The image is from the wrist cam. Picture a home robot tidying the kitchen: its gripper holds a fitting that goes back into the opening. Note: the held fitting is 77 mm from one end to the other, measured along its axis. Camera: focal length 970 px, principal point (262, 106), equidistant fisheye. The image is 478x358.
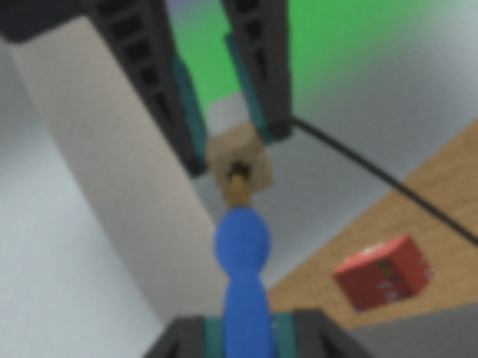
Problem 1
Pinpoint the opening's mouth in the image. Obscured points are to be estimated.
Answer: (240, 173)

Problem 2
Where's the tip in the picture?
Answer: (237, 185)

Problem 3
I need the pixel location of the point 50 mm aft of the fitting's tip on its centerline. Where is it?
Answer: (246, 305)

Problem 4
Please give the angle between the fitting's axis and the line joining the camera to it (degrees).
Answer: 19°

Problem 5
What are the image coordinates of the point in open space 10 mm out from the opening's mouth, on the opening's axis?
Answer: (241, 190)

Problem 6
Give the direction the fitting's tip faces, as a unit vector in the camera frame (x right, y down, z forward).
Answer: [-0.05, -0.24, 0.97]

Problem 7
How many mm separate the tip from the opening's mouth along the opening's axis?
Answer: 4.0 mm

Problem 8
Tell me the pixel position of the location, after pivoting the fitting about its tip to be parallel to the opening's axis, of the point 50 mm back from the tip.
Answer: (246, 306)

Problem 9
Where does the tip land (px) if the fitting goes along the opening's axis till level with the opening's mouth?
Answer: (237, 178)

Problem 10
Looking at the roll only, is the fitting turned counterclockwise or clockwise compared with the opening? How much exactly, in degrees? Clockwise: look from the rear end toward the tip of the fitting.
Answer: Unclear from this view: somewhere between 31° clockwise and 6° counterclockwise. A closer look or another angle would help.

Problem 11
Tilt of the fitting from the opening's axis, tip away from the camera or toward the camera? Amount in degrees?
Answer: 0°

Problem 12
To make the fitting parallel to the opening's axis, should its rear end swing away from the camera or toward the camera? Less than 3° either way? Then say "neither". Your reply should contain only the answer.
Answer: neither

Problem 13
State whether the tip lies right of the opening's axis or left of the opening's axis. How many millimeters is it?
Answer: Left, 0.6 mm

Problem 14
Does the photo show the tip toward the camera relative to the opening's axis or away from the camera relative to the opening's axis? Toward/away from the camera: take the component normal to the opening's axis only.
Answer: Away

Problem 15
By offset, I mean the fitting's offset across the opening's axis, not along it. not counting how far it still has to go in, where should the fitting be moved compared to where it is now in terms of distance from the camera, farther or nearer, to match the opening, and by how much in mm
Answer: nearer, 1.1 mm
